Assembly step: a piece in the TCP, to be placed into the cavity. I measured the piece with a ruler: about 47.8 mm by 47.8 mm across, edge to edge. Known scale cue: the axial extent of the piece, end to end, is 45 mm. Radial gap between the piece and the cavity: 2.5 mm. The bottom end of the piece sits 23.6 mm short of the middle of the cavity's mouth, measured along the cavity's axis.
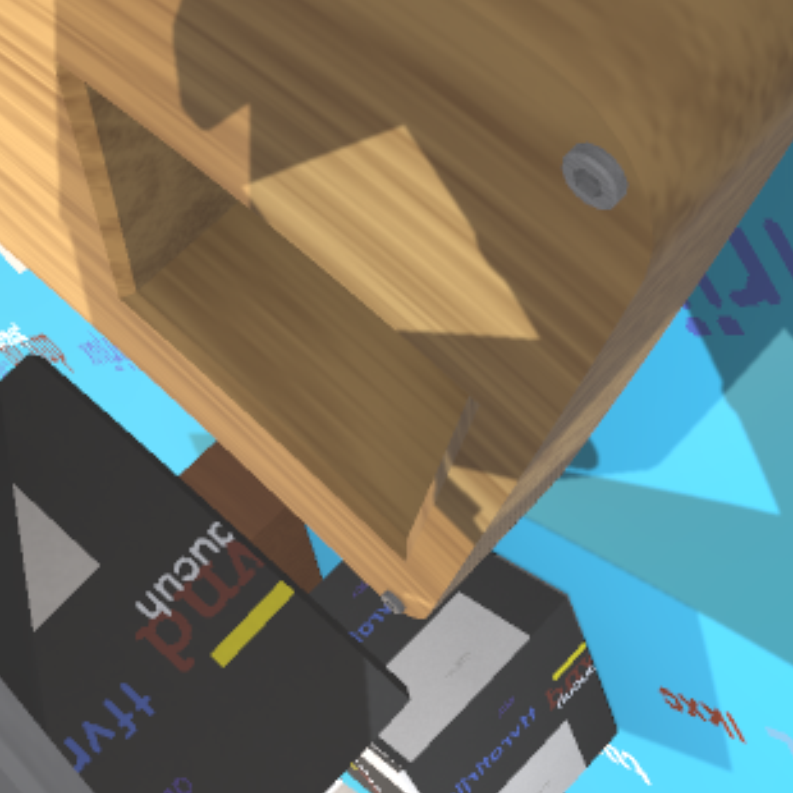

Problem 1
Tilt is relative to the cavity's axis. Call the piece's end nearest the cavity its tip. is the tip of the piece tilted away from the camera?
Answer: yes
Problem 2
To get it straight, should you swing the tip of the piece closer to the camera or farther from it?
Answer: closer
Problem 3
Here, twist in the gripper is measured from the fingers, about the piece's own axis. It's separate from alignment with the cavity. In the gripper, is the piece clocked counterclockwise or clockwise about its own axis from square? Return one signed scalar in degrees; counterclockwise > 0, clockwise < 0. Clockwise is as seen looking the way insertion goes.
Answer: 32
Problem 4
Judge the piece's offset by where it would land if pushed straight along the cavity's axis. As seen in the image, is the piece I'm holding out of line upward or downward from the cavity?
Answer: downward
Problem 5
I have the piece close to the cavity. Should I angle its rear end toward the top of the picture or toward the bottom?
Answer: Top
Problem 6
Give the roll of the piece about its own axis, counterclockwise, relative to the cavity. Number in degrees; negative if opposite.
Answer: -3
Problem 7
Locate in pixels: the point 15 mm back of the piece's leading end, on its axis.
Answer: (118, 671)
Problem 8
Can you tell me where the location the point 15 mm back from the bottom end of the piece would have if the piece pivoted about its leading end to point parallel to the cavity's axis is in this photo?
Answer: (115, 668)
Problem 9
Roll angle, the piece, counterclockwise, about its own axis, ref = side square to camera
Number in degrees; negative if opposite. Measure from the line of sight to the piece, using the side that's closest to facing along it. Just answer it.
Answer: 8
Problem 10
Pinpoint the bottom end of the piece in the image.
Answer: (213, 573)
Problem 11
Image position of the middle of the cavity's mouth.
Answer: (255, 336)
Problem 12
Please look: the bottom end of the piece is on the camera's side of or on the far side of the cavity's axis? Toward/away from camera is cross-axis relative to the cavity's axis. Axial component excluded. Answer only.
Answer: Camera's side
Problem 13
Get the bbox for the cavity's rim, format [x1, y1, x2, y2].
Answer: [67, 78, 459, 549]
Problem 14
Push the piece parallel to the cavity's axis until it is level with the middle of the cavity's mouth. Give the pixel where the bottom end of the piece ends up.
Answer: (360, 431)
